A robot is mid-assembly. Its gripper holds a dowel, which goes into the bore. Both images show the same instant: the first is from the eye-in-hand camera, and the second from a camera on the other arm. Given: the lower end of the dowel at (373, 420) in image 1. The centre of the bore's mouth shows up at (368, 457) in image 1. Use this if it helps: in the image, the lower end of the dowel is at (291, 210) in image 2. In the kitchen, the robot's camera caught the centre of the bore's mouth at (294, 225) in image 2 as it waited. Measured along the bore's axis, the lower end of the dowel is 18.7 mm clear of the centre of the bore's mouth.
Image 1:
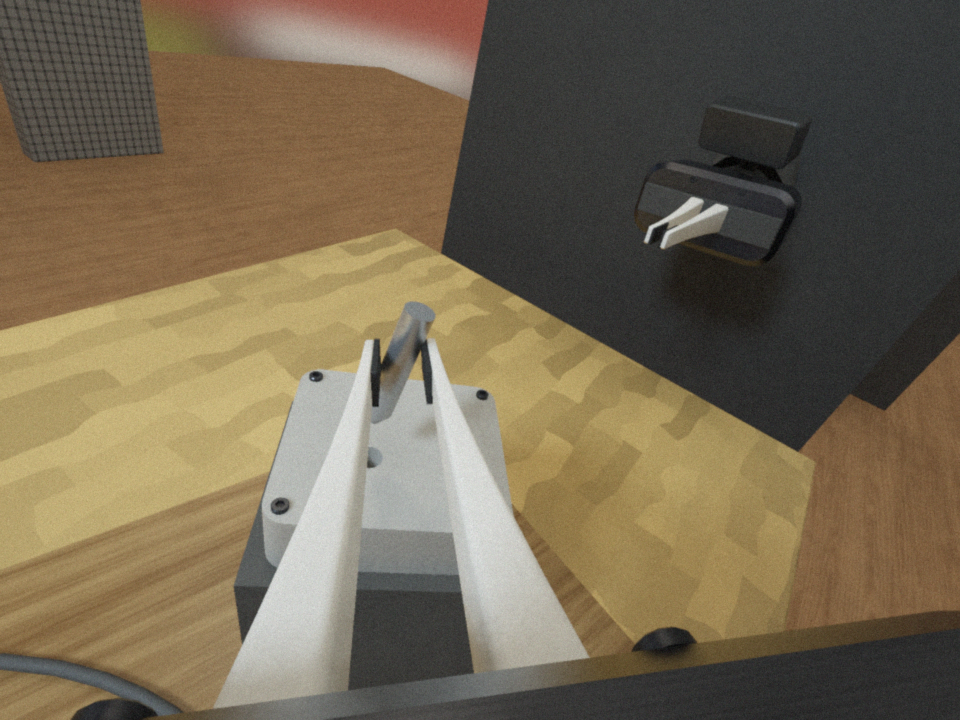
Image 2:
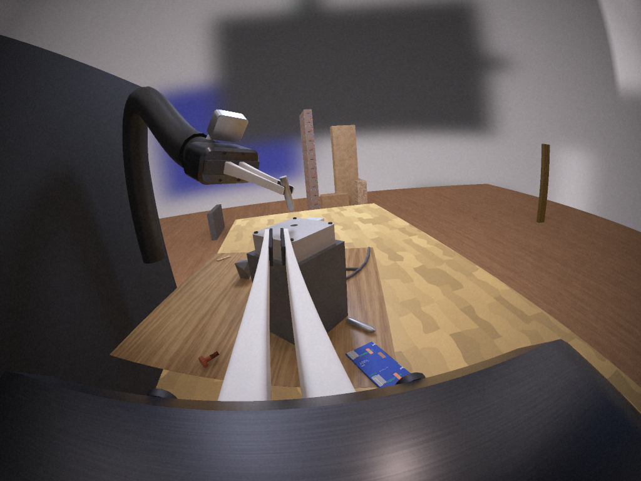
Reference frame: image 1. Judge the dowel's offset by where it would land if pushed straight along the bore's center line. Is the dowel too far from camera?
No
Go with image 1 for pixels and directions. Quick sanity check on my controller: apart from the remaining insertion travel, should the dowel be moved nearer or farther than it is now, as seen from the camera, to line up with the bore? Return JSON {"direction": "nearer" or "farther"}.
{"direction": "farther"}
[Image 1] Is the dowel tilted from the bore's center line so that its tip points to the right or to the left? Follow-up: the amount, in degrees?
left, 11.2°
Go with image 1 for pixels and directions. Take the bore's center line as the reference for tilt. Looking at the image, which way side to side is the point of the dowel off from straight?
Left
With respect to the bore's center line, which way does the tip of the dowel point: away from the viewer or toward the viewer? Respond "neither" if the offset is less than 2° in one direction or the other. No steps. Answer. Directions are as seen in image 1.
neither
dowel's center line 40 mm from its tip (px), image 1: (415, 322)
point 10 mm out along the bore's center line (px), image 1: (371, 437)
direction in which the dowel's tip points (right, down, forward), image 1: [-0.40, 0.74, 0.53]
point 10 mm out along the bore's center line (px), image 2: (293, 217)
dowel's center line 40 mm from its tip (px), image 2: (283, 180)
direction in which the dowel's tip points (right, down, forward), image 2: [0.20, 0.86, 0.46]
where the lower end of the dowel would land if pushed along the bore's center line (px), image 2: (293, 225)
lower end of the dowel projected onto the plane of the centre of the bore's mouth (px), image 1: (368, 459)
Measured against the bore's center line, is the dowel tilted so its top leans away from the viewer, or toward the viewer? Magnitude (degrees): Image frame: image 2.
toward, 7.8°
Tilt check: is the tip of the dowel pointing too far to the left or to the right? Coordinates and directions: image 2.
right
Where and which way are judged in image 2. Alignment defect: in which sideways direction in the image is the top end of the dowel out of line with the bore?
Left
